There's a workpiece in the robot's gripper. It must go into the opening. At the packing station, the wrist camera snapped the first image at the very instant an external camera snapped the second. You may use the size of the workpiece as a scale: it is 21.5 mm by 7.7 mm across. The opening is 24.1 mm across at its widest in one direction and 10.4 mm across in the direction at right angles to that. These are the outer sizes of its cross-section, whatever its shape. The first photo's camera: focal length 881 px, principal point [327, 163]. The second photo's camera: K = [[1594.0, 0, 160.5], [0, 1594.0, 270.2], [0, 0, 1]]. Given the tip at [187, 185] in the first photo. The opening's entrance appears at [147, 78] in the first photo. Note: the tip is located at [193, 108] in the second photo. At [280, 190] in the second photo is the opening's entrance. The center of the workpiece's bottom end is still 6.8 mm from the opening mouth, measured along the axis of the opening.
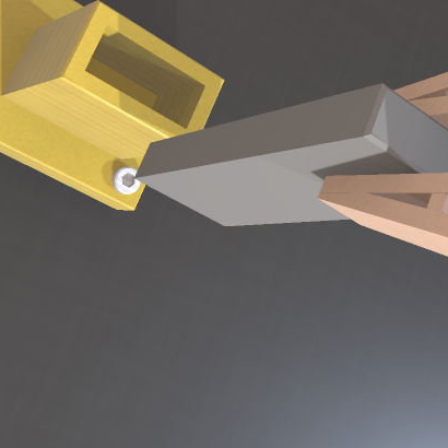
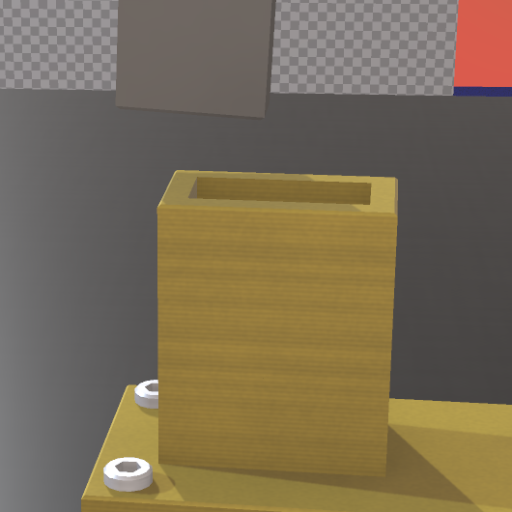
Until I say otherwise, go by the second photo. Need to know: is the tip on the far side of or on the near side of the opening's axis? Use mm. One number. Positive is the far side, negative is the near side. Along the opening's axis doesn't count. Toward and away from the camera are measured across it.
18.5
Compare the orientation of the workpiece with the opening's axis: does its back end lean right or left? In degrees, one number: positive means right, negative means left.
2
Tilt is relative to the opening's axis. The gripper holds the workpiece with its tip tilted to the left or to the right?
The tip is tilted to the left.
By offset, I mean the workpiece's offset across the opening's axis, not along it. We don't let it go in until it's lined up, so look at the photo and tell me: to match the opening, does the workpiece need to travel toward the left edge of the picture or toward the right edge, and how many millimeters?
Toward the right edge, 12.4 mm
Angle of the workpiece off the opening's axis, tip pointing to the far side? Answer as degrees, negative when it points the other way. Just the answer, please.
2
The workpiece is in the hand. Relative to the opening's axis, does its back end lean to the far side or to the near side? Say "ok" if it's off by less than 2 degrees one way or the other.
Near side
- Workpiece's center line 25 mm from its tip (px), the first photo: [250, 176]
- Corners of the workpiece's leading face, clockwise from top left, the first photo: [150, 147], [234, 193], [222, 222], [136, 177]
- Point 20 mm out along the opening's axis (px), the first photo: [194, 66]
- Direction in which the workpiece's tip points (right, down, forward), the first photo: [-0.57, 0.09, 0.81]
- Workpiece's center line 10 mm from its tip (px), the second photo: [196, 40]
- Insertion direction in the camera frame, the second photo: [0.00, 0.94, 0.33]
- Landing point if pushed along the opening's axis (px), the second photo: [192, 154]
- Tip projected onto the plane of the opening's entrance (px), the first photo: [171, 186]
